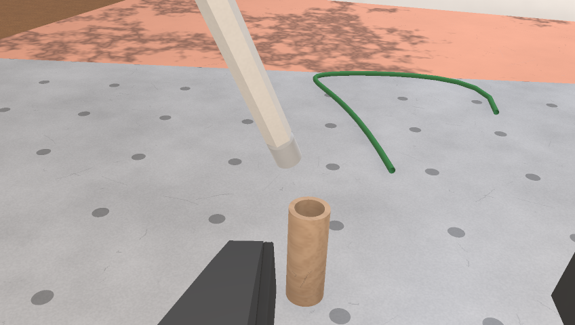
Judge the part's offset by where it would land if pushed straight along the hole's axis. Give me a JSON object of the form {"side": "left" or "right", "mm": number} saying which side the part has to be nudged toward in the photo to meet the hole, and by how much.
{"side": "right", "mm": 6.4}

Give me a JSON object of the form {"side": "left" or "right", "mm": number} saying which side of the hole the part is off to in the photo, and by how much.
{"side": "left", "mm": 6.4}

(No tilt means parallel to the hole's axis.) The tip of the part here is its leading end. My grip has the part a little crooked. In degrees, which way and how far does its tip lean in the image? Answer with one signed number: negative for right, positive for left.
-18°

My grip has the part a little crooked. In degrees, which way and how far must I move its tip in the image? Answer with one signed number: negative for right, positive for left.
18°

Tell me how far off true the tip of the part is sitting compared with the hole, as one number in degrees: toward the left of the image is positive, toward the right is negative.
-18°

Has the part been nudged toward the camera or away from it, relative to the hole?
Away from it

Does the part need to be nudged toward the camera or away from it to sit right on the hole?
Toward it

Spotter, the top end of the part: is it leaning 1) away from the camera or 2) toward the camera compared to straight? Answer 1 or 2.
2

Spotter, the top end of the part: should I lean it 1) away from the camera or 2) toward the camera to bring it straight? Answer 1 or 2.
1
